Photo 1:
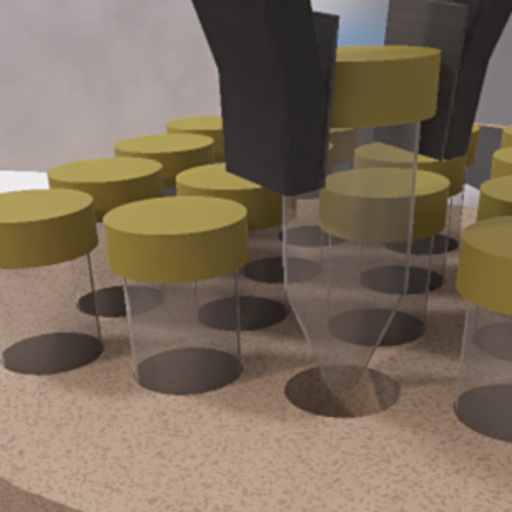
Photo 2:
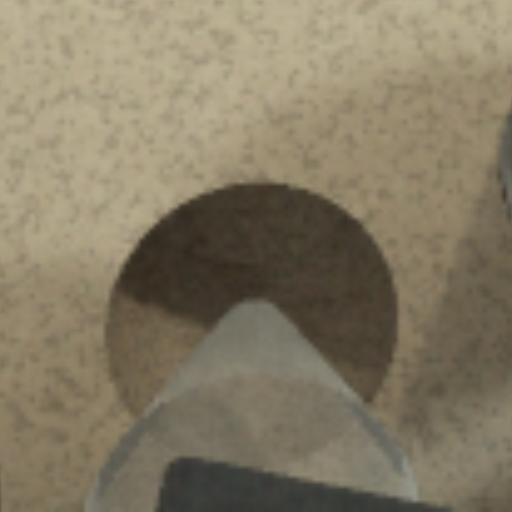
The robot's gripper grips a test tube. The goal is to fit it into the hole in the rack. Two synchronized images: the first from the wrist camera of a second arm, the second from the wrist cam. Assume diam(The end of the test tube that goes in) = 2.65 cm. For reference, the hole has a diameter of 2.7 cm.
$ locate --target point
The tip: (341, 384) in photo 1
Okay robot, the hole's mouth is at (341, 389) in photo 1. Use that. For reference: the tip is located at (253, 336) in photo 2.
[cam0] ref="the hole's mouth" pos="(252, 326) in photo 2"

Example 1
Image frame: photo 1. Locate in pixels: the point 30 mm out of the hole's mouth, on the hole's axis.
(346, 264)
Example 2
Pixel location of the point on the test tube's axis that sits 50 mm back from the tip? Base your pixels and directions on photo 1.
(349, 159)
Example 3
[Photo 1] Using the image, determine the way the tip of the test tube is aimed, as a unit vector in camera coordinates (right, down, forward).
[0.03, 0.85, 0.53]
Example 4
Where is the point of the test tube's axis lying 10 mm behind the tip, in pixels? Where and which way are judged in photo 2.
(252, 414)
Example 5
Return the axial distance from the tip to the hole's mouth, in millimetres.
1 mm
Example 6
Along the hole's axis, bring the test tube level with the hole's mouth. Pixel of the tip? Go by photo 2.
(253, 326)
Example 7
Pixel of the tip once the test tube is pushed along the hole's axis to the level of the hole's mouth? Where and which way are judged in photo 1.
(341, 389)
